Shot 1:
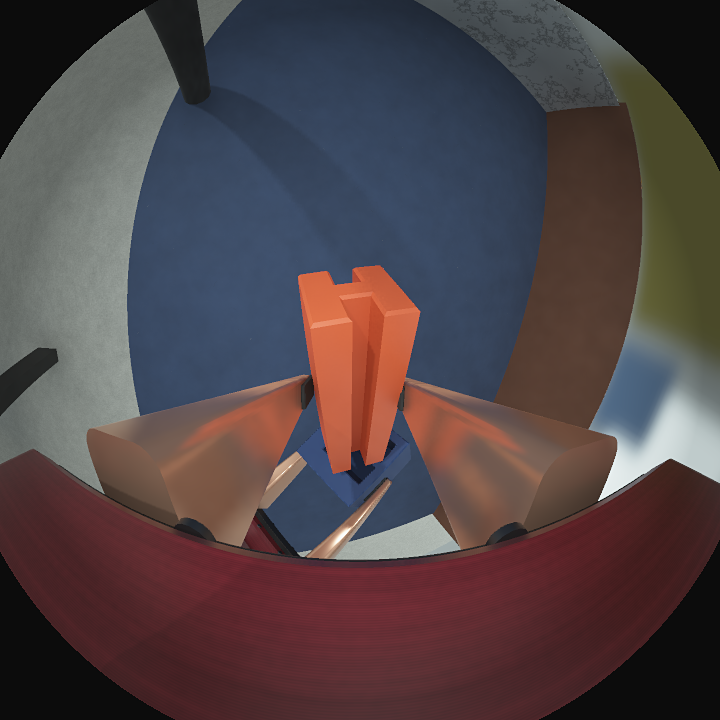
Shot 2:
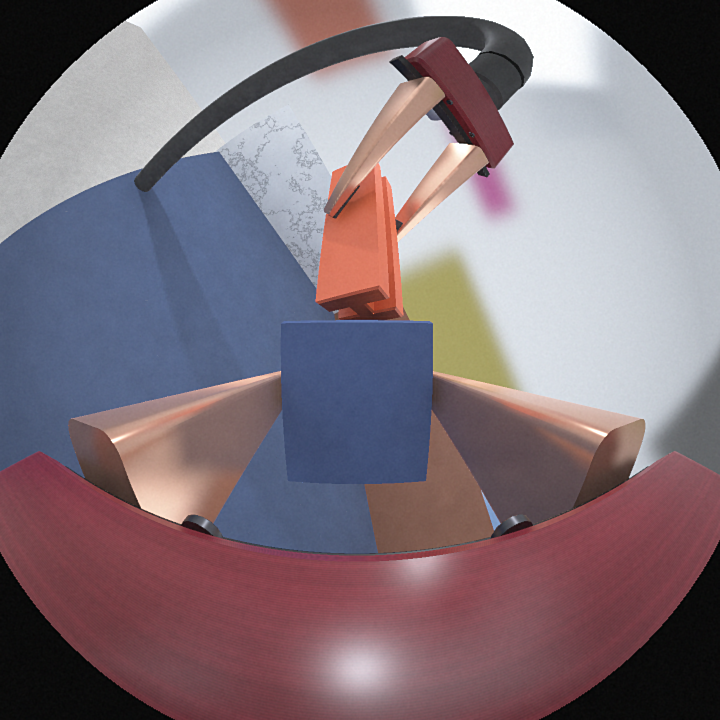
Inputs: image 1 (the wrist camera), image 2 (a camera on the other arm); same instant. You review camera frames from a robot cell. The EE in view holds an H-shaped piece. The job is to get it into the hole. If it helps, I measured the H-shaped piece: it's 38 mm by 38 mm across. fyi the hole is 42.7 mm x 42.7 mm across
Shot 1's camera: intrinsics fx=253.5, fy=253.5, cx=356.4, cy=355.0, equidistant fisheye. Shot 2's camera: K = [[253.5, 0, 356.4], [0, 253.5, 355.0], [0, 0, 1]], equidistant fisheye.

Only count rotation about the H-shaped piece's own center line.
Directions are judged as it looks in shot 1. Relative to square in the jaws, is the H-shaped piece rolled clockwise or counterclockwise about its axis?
counterclockwise
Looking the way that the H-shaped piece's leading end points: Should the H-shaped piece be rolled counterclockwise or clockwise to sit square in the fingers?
clockwise
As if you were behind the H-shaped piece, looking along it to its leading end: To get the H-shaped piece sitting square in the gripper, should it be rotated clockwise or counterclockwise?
clockwise
